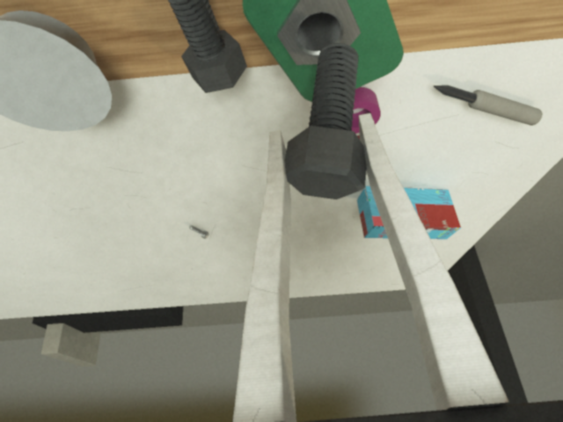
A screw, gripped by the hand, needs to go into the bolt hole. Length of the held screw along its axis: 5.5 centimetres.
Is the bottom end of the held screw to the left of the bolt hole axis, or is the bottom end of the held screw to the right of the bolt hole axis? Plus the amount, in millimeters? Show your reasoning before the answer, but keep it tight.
Tip at x=338, y=56, bolt hole at x=319, y=34
Gap along the axis ≈ 5.4 mm
Pushed straight in, it lands at x=336, y=47
Its miss has a component of 14.5 px right
Scale that way ≈ 2.63 px/mm
Offset = 14.5 / 2.63 = 5.5 mm
Answer: Right, 5.5 mm

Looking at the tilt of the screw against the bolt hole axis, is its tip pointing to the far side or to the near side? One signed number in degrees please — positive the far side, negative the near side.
-7

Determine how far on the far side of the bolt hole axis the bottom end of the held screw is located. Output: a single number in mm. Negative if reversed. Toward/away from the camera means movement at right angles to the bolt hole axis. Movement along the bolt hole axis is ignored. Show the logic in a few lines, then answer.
Tip at x=338, y=56, bolt hole at x=319, y=34
Gap along the axis ≈ 5.4 mm
Pushed straight in, it lands at x=336, y=47
Its miss has a component of 17.3 px to the far side
Scale that way ≈ 2.17 px/mm
Offset = 17.3 / 2.17 = 8.0 mm
Answer: 8.0

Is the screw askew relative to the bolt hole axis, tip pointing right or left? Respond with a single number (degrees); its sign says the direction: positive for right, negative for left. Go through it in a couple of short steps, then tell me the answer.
Tip at x=338, y=56
50 mm back along its center line: x=324, y=172
If it were straight, that would be at x=360, y=160
The difference has a component of 38.0 px left
At about 3.01 px/mm, that's 38.0 / 3.01 = 12.6 mm
Its back end leans asin(12.6 / 50) = 15° that way, so its tip points right
Answer: 15

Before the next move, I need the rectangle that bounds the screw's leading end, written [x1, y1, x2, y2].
[319, 43, 357, 69]

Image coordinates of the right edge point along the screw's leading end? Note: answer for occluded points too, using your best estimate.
x=357, y=55

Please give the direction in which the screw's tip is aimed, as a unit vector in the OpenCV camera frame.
[0.14, -0.94, 0.32]

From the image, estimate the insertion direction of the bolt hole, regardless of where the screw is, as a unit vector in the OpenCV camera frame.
[-0.07, -0.87, 0.49]

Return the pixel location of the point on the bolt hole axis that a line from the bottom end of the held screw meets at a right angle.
x=320, y=43
